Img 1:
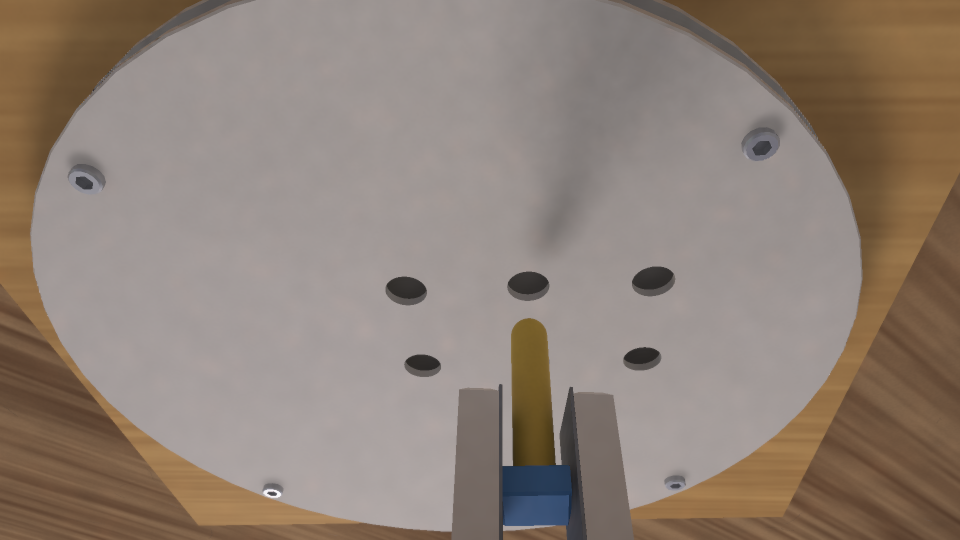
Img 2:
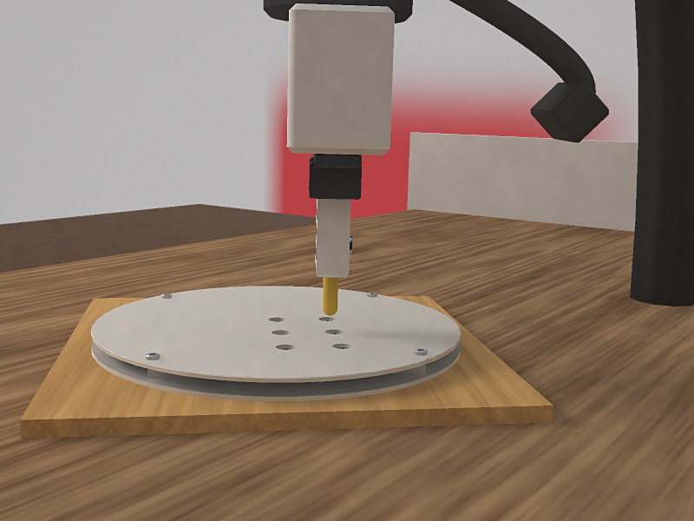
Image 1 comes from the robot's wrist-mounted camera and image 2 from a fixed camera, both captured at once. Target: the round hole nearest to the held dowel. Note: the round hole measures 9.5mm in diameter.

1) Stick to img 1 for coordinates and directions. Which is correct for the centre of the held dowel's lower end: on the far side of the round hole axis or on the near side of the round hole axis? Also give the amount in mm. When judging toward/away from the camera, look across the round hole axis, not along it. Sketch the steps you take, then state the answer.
Img 1: tip at [528, 322], round hole at [528, 286]
Img 2: tip at [329, 315], round hole at [334, 331]
Let g be the gap along the axis, d the offset away from img 1's camera, and s the offset to the right in img 1
s ≈ -0.3 mm
In img 1 it looks 7.9 mm out along the axis: 0.72 g + 0.7 d = 7.9
In img 2 it looks -2.4 mm across the axis (right is positive): -0.99 d + 0.15 s = -2.4
Solving: g = 8.7 mm, d = 2.4 mm
Answer: Far side, 2.4 mm
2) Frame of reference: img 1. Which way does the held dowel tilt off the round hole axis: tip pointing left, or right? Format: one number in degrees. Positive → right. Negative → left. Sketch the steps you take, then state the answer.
Tip at [528, 322]
30 mm back along its center line: [533, 444]
If it were straight, that would be at [533, 444]
The difference has a component of 0.0 px right
At about 5.36 px/mm, that's 0.0 / 5.36 = 0.0 mm
Its tail end leans asin(0.0 / 30) = 0° that way
Answer: 0
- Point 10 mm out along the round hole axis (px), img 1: [529, 320]
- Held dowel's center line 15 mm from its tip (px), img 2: [330, 287]
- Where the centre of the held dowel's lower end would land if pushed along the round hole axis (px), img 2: [329, 331]
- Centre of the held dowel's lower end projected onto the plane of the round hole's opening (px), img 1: [527, 293]
